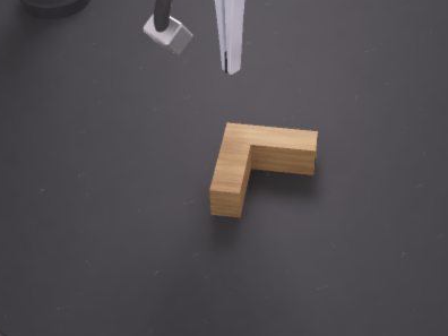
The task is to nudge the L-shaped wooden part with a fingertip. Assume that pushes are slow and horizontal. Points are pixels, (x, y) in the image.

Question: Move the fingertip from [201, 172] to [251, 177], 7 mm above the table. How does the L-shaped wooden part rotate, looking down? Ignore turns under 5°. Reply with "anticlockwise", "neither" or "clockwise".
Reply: anticlockwise
